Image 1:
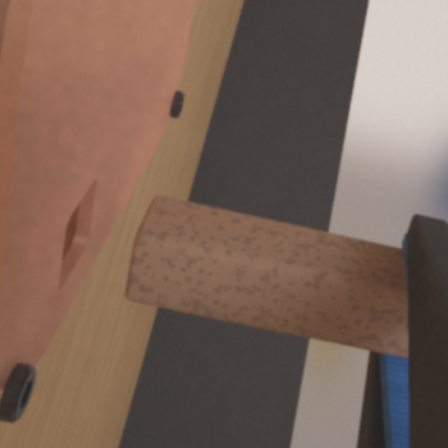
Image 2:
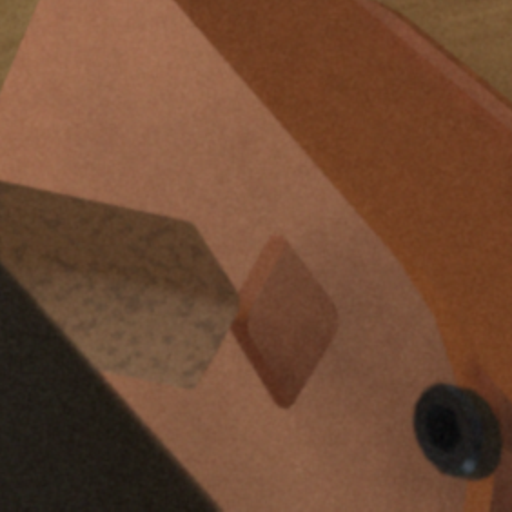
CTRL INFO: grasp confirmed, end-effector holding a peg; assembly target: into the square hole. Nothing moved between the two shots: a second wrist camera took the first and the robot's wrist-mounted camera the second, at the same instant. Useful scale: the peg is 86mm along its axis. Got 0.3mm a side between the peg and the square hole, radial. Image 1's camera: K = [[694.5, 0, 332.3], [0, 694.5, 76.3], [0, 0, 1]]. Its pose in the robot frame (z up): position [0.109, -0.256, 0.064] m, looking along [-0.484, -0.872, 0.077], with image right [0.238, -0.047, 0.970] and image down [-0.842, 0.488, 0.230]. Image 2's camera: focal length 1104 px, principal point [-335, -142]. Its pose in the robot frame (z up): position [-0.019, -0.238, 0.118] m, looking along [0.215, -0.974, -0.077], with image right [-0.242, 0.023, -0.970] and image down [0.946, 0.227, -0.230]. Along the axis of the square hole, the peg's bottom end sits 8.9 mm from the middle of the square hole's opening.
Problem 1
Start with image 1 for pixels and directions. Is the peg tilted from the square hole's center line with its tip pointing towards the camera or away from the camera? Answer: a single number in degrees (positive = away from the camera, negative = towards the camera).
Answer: 0
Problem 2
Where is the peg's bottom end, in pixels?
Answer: [139, 245]
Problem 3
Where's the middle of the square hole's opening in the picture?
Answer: [78, 233]
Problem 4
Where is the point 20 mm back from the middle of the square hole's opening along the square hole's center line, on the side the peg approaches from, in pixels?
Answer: [214, 262]
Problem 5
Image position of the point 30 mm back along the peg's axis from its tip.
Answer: [339, 288]
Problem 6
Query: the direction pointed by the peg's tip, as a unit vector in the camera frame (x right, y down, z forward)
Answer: [-0.97, -0.23, -0.08]
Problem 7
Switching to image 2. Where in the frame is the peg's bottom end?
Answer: [194, 304]
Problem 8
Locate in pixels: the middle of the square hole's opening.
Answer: [280, 318]
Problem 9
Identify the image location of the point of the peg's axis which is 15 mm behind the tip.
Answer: [48, 273]
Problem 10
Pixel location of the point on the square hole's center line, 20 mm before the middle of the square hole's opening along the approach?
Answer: [87, 277]
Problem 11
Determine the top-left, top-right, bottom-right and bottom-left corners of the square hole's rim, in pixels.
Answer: [275, 225], [345, 318], [284, 419], [223, 319]
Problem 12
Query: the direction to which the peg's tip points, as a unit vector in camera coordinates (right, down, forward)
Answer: [0.97, 0.23, 0.08]
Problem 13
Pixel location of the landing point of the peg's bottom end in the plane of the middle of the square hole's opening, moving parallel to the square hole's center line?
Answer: [279, 322]
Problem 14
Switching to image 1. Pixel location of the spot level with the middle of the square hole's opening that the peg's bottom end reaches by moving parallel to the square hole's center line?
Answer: [78, 232]
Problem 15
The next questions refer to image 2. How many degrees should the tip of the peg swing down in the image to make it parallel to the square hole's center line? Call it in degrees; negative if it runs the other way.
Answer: 0
